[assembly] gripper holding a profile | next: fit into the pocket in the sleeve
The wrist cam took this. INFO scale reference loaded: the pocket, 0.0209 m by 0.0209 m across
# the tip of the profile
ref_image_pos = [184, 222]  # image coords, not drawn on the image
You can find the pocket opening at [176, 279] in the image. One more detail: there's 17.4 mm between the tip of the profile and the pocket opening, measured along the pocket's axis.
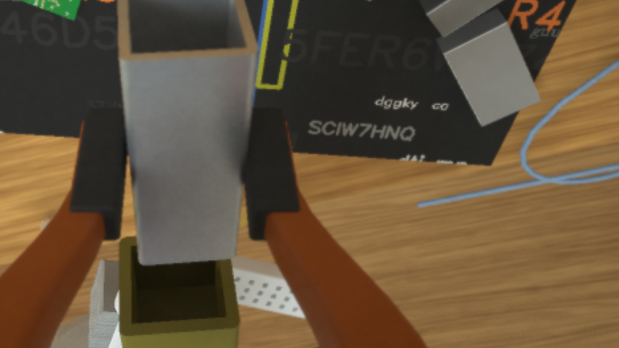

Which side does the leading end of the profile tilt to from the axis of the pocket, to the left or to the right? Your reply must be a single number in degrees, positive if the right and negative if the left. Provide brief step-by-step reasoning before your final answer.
Leading end at [184, 222]
50 mm back along its center line: [183, 21]
If it were straight, that would be at [178, 21]
The difference has a component of 5.6 px to the right
At about 6.52 px/mm, that's 5.6 / 6.52 = 0.9 mm
Its rear end leans asin(0.9 / 50) = 1° that way, so its leading end points to the left
So: -1

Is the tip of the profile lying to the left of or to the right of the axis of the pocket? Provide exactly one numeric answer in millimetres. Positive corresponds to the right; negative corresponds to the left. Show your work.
Leading end at [184, 222], pocket at [176, 279]
Gap along the axis ≈ 17.4 mm
Pushed straight in, it lands at [185, 268]
Its miss has a component of 9.4 px to the right
Scale that way ≈ 4.3 px/mm
Offset = 9.4 / 4.3 = 2.2 mm
So: 2.2

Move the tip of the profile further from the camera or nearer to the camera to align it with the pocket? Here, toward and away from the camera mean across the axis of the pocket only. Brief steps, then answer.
Leading end at [184, 222], pocket at [176, 279]
Gap along the axis ≈ 17.4 mm
Pushed straight in, it lands at [185, 268]
Its miss has a component of 10.3 px further from the camera
Scale that way ≈ 3.67 px/mm
Offset = 10.3 / 3.67 = 2.8 mm
So: Nearer

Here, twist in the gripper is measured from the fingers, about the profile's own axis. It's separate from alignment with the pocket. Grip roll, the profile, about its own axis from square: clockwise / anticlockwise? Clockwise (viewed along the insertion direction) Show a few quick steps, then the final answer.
Across its leading end, its midline runs from [137, 226] to [230, 219]
Square in the fingers, that would run from [137, 222] to [230, 222]
So it's rolled about 5° anticlockwise
So: Anticlockwise

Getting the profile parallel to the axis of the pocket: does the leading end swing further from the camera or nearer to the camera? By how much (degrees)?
0°

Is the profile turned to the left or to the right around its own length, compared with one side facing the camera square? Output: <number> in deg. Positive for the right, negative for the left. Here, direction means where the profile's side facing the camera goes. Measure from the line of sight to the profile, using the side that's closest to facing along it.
5

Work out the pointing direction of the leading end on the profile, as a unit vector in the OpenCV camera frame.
[0.00, 0.70, 0.72]

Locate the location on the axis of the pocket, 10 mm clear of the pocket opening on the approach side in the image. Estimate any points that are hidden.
[175, 254]

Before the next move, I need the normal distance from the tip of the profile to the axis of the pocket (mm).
3.6 mm

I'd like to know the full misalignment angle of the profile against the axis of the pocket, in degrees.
1°
